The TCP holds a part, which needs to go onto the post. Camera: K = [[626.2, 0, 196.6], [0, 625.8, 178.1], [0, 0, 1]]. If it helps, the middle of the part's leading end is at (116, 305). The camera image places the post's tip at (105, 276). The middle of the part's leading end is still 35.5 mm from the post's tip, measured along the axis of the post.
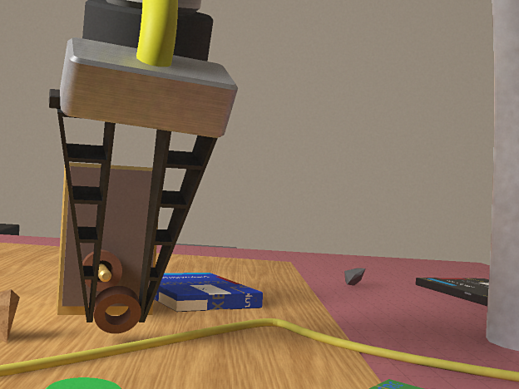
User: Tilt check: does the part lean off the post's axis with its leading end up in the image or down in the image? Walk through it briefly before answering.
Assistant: Leading end at (116, 305)
10 mm back along its center line: (118, 315)
If it were straight, that would be at (118, 309)
The difference has a component of 6.8 px down in the image
At about 1.87 px/mm, that's 6.8 / 1.87 = 3.6 mm
Its rear end leans asin(3.6 / 10) = 21° that way, so its leading end points up in the image
=> Up

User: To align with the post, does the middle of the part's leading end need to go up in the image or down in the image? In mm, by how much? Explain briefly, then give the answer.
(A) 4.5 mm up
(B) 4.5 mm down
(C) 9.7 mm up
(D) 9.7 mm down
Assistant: Leading end at (116, 305), post at (105, 276)
Gap along the axis ≈ 35.5 mm
Pushed straight on, it lands at (108, 292)
Its miss has a component of 16.1 px down in the image
Scale that way ≈ 1.66 px/mm
Offset = 16.1 / 1.66 = 9.7 mm
=> C

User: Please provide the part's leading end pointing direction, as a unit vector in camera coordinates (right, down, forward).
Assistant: [-0.21, -0.39, 0.90]
